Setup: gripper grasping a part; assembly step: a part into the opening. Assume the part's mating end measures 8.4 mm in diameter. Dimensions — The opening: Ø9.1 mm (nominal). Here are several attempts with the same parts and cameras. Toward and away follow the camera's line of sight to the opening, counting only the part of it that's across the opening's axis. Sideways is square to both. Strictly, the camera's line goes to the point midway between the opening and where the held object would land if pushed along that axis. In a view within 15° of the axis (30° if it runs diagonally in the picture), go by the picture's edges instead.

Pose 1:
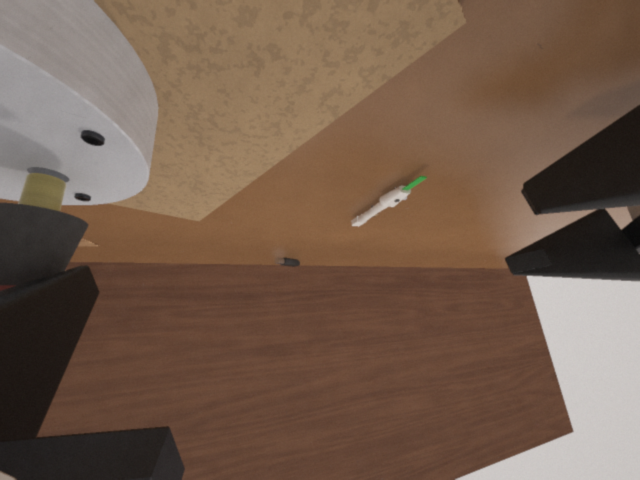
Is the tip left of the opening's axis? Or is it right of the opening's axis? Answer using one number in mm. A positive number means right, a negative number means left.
-0.1

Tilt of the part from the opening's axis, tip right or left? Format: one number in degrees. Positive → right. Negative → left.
0

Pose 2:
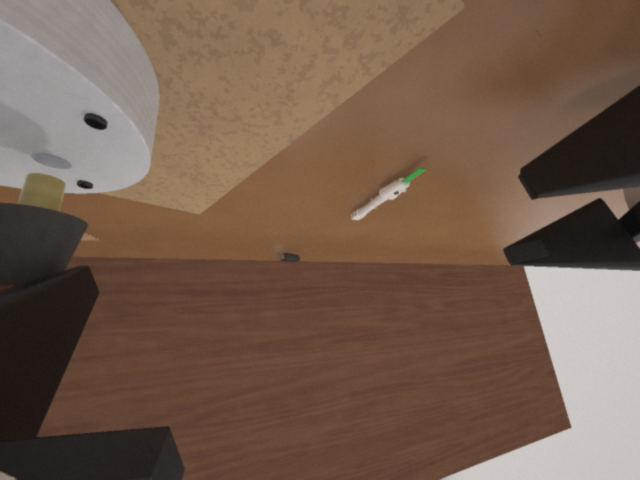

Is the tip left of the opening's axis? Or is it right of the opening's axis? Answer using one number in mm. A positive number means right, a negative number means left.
0.0

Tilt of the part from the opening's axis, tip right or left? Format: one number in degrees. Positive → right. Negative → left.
0

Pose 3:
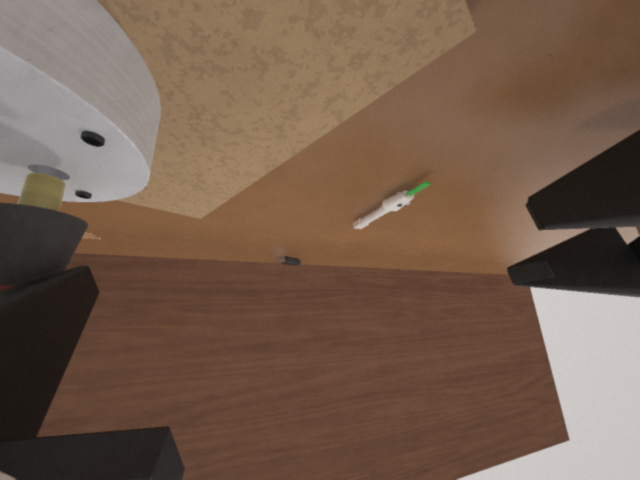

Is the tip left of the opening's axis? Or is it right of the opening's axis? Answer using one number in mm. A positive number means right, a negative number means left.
-0.1

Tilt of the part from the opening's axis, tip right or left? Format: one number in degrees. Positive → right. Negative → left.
-1

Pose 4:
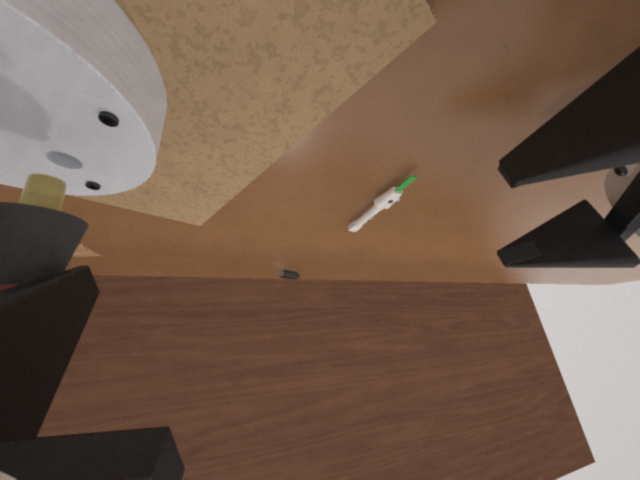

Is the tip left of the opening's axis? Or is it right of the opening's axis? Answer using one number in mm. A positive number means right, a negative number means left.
-1.9

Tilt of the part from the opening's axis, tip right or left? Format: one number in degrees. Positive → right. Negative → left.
-3

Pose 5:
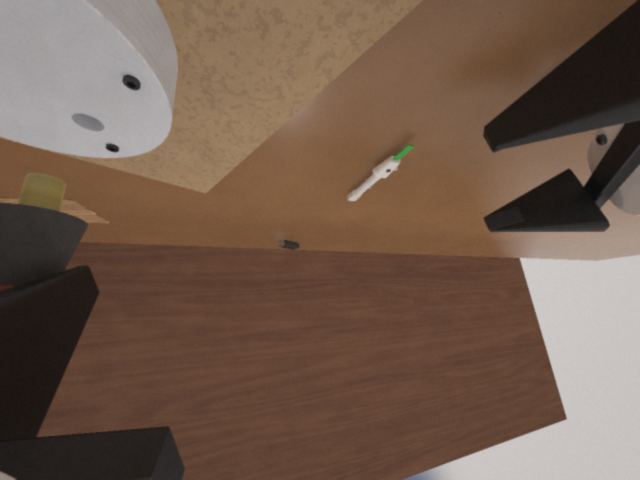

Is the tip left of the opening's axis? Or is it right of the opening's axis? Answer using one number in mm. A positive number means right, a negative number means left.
-6.1

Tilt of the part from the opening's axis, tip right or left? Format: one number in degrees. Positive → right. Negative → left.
0

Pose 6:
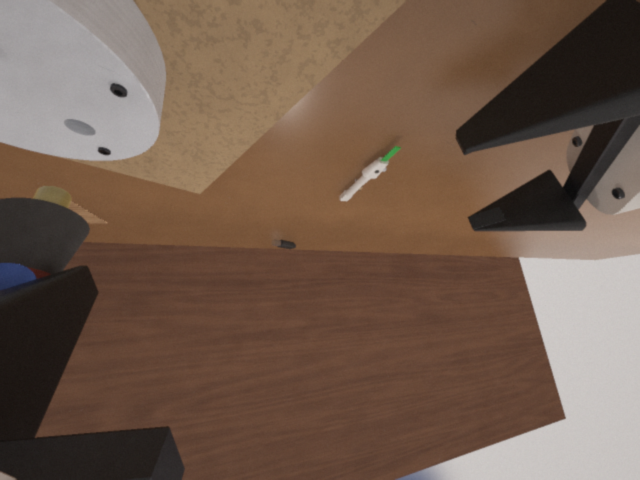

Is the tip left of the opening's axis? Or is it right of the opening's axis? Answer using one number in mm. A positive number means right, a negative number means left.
-2.1

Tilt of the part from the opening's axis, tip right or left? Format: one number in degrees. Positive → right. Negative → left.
5

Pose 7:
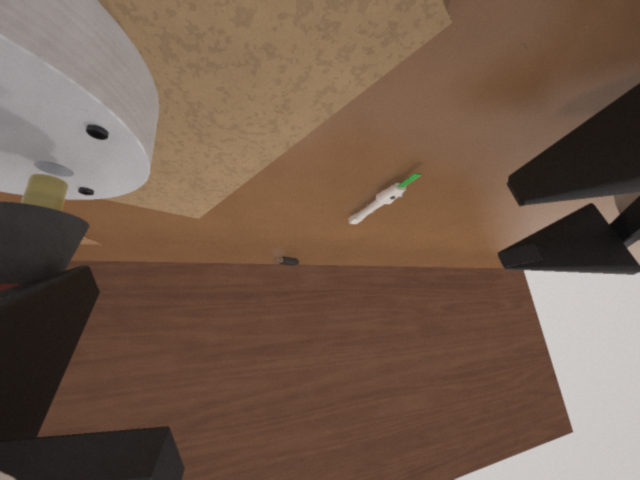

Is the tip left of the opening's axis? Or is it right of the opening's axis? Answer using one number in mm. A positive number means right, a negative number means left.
-0.2

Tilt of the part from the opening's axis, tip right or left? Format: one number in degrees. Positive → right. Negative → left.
1

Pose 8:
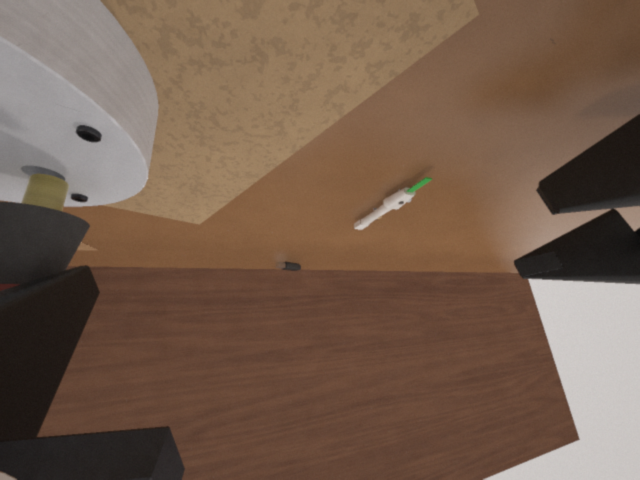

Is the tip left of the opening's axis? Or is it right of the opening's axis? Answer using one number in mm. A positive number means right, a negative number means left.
1.6

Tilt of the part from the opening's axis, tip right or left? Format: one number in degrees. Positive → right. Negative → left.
0
